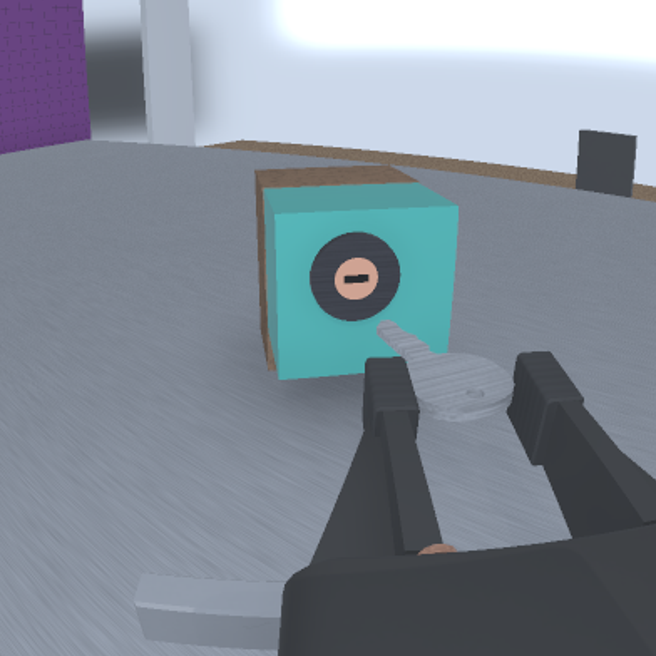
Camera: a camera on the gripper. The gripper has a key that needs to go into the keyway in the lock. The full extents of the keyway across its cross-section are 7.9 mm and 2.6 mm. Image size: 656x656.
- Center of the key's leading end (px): (384, 324)
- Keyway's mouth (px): (356, 278)
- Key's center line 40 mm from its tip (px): (466, 393)
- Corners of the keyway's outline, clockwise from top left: (343, 275), (369, 274), (368, 282), (343, 283)
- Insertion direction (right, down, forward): [-0.06, -0.30, 0.95]
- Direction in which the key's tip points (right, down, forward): [-0.24, -0.26, 0.94]
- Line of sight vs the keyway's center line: 24°
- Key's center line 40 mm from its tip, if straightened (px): (436, 403)
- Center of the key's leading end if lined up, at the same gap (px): (378, 312)
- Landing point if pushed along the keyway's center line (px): (361, 289)
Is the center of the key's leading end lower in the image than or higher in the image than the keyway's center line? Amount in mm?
Lower, 3.6 mm
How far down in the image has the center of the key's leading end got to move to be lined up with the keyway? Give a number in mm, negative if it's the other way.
-3.6
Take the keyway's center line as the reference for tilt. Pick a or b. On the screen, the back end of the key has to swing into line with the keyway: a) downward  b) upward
a
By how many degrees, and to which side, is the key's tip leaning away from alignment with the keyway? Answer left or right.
10 degrees, left
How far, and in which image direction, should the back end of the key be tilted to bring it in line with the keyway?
10° to the left
